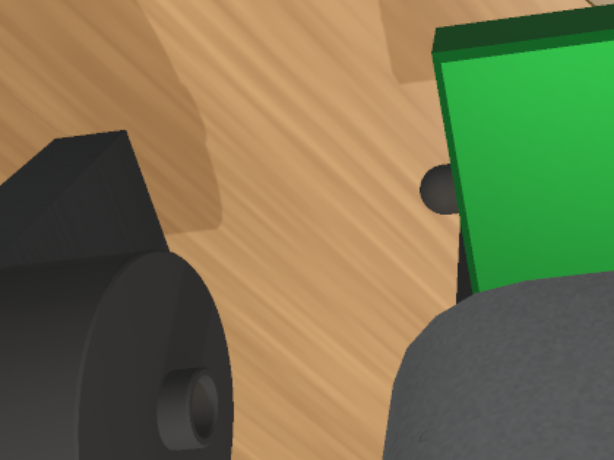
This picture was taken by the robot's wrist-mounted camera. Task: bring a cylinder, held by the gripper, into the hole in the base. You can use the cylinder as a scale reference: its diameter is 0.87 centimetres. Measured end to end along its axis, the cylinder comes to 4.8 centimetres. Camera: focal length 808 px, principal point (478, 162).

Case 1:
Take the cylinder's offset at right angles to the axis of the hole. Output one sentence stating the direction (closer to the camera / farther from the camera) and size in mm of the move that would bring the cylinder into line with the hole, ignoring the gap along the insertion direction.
Move it 3.5 mm closer to the camera.
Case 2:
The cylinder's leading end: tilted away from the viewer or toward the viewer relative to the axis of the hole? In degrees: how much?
toward, 0.1°
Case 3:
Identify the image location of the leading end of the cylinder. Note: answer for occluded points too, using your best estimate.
(420, 192)
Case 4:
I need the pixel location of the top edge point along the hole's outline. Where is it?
(203, 377)
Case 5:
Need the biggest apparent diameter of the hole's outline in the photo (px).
58 px
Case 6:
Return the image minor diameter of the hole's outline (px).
24 px
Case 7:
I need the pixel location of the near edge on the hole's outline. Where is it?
(193, 411)
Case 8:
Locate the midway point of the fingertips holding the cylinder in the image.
(566, 161)
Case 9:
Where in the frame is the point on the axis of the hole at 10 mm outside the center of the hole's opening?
(264, 400)
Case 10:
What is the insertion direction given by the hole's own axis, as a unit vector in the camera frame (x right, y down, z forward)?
[-0.99, 0.12, 0.07]
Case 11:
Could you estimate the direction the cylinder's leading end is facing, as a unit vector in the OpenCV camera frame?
[-0.99, 0.12, 0.07]
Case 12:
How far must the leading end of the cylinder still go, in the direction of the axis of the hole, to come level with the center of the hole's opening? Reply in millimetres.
38.8 mm
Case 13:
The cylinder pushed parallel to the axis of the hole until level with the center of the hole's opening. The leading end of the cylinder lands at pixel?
(203, 218)
